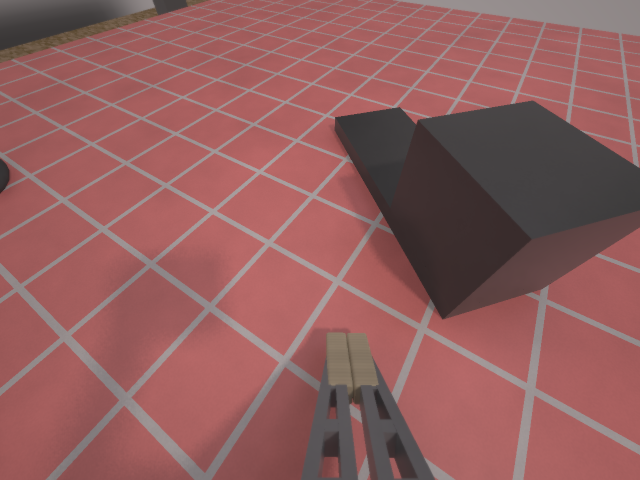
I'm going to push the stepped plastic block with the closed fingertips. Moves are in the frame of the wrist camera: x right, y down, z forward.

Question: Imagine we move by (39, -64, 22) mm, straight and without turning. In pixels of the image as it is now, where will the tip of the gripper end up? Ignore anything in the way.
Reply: (418, 195)

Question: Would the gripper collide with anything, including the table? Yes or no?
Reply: Yes
